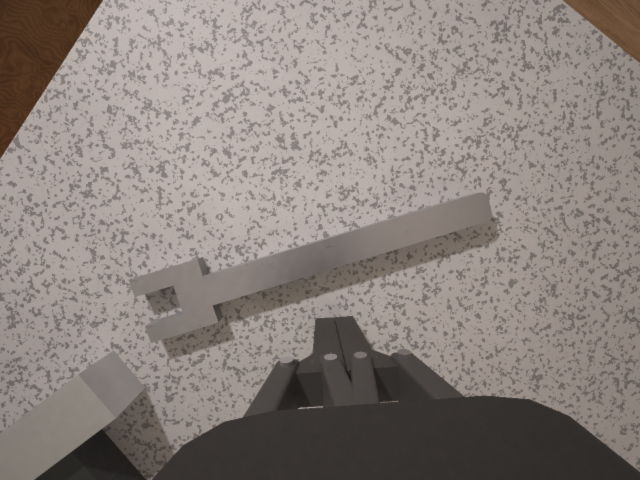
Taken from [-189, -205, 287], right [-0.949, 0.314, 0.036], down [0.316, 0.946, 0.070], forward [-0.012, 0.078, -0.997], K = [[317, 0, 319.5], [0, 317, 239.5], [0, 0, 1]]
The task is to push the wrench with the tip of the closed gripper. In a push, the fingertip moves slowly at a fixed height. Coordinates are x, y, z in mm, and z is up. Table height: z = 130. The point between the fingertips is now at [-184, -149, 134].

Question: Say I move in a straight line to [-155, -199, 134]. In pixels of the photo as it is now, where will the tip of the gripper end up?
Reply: [245, 251]

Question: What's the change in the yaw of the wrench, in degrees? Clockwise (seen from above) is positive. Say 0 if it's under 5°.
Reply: 15

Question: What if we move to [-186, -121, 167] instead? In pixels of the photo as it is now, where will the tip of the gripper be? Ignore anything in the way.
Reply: [368, 421]
